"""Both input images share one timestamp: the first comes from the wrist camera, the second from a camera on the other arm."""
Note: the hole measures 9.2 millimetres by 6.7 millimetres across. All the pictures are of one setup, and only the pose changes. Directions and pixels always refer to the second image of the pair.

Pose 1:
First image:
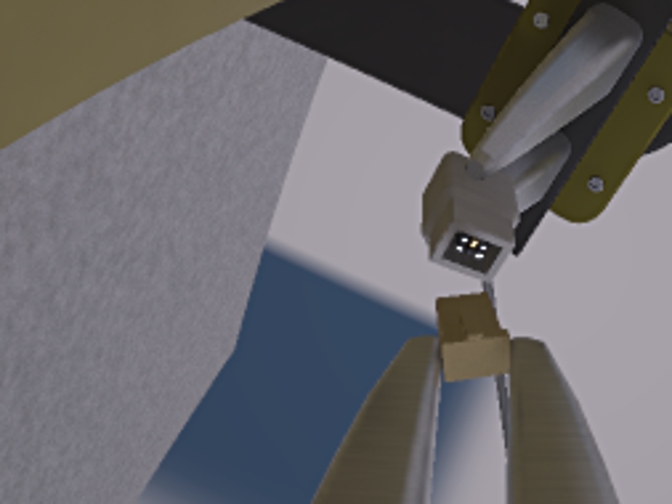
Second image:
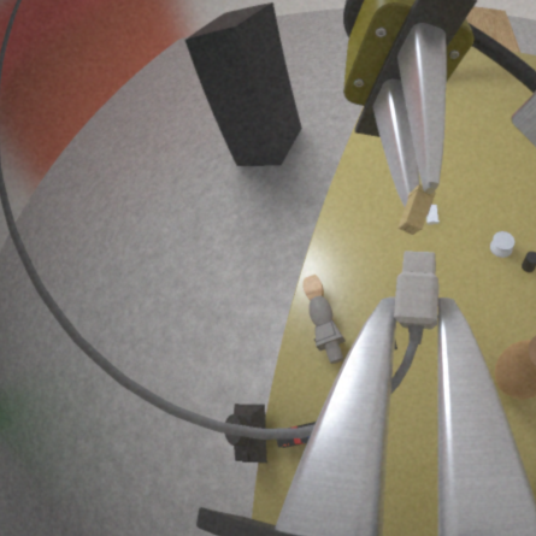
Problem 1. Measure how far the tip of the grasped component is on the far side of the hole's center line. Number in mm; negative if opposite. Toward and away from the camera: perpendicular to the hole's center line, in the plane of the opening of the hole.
0
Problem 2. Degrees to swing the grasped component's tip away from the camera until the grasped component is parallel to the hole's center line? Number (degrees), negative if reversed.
-2.8
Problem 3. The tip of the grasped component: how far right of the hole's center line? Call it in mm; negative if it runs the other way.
-5
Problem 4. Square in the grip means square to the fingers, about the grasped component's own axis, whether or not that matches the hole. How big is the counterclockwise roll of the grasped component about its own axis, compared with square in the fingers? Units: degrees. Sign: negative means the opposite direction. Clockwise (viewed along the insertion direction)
+2.3

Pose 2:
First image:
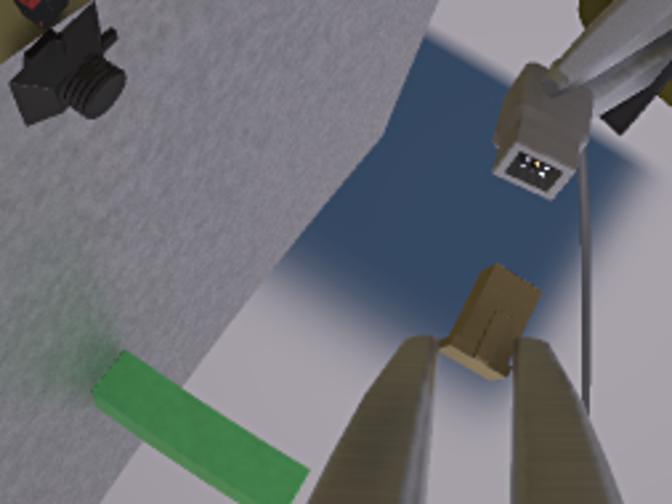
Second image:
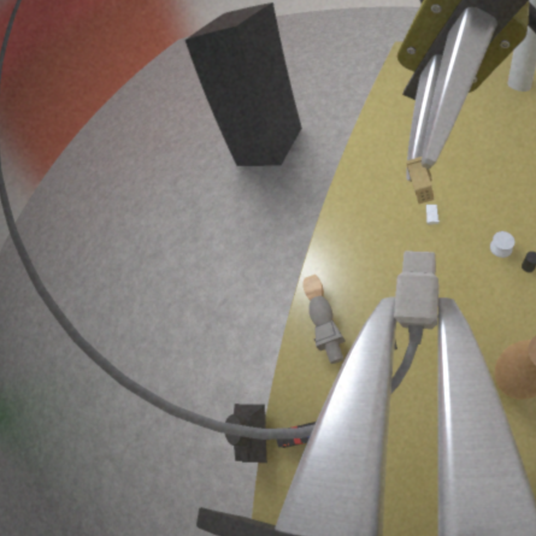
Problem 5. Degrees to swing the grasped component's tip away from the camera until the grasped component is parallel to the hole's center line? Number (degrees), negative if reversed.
+10.4
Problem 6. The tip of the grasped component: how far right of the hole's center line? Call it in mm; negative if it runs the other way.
0
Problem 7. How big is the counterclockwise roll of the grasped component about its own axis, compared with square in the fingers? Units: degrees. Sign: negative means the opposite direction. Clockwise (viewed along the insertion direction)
-26.6
